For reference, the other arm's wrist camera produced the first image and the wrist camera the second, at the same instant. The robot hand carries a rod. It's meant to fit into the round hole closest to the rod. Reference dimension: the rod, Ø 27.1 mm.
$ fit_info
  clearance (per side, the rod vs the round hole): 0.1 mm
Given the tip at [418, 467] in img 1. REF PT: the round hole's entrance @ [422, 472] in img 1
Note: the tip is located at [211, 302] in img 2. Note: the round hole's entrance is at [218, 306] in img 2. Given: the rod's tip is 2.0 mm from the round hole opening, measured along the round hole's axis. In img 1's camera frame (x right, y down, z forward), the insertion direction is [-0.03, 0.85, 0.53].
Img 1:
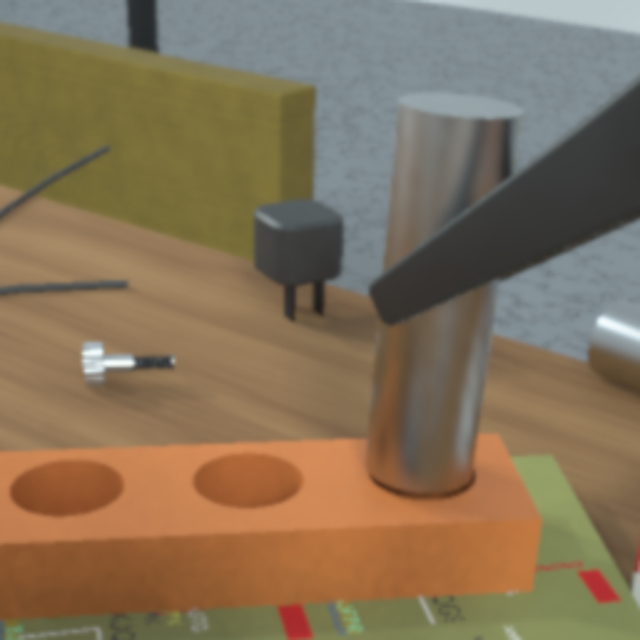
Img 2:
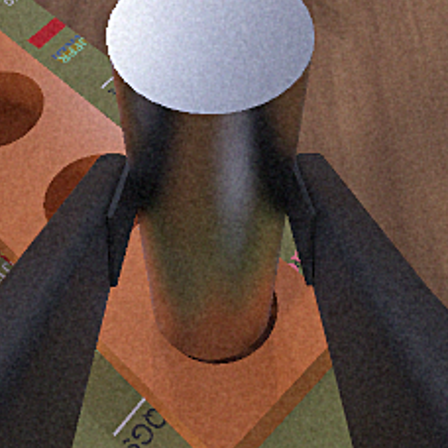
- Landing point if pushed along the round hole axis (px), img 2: [212, 305]
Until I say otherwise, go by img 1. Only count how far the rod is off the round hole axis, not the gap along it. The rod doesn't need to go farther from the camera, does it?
Yes, it does.
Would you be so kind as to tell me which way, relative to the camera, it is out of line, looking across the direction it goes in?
Toward the camera
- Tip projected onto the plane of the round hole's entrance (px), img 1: [418, 474]
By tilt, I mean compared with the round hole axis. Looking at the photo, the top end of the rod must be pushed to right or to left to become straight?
left
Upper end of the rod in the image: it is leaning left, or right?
right
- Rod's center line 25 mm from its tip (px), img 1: [429, 374]
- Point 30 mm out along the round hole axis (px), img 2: [209, 245]
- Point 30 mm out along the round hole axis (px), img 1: [430, 363]
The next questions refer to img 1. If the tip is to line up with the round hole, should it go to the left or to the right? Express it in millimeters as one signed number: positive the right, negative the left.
+1.0
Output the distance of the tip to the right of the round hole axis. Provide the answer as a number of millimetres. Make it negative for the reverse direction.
-1.0
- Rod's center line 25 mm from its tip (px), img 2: [211, 252]
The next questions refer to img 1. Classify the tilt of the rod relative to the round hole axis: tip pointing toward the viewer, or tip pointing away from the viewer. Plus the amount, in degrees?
3.2 deg toward
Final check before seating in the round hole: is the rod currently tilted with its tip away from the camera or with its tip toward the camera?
It is tilted with its tip 3.2° toward the camera.
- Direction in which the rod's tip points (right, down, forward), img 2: [0.00, 0.54, 0.84]
